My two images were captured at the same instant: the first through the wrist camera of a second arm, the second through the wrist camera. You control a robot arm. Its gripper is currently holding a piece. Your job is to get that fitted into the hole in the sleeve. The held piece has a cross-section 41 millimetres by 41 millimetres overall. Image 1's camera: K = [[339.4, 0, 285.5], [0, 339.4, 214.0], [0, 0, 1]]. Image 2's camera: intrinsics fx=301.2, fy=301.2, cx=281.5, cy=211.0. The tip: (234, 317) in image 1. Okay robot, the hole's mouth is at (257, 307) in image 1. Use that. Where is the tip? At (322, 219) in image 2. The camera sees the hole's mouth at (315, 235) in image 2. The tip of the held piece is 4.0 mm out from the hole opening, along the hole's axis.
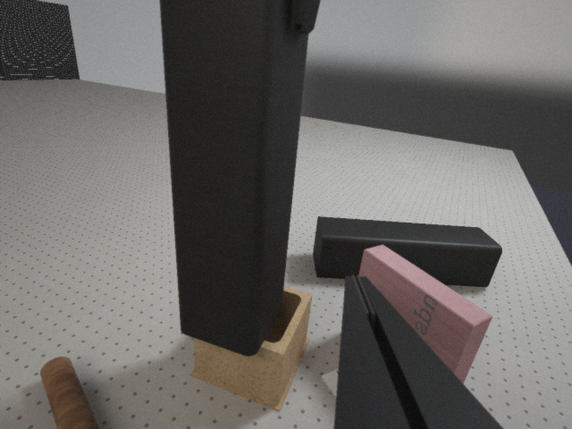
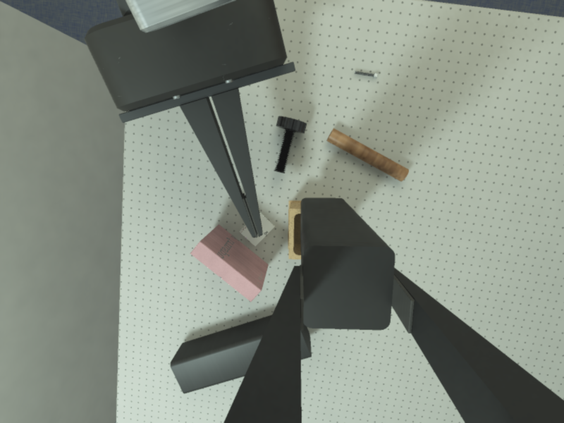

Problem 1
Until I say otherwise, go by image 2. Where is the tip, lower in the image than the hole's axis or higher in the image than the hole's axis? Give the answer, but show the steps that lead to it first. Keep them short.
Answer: Tip at (322, 219), hole at (315, 235)
Gap along the axis ≈ 4.0 mm
Pushed straight in, it lands at (322, 218)
Its miss has a component of 16.6 px up in the image
Scale that way ≈ 1.01 px/mm
Offset = 16.6 / 1.01 = 16.4 mm
=> higher
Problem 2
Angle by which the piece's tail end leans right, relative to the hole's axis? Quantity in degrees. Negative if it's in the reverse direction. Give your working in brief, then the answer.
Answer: Tip at (322, 219)
50 mm back along its center line: (327, 233)
If it were straight, that would be at (327, 233)
The difference has a component of 0.0 px left
At about 1.29 px/mm, that's 0.0 / 1.29 = 0.0 mm
Its tail end leans asin(0.0 / 50) = 0° that way
=> 0
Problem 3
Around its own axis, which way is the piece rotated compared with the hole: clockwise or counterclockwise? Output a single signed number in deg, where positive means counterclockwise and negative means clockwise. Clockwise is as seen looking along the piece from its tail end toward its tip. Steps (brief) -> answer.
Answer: Across its tip, its midline runs from (300, 219) to (344, 219)
Matched to the hole, that would run from (300, 218) to (344, 219)
So it's rolled about 1° counterclockwise
=> 1
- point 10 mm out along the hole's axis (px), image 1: (258, 293)
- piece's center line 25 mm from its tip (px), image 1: (235, 277)
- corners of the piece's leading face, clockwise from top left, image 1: (218, 284), (284, 304), (254, 359), (176, 331)
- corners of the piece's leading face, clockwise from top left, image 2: (300, 197), (345, 197), (343, 240), (300, 240)
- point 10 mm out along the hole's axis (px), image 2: (315, 237)
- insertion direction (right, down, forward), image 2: [0.05, -0.19, 0.98]
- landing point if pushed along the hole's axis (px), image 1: (234, 323)
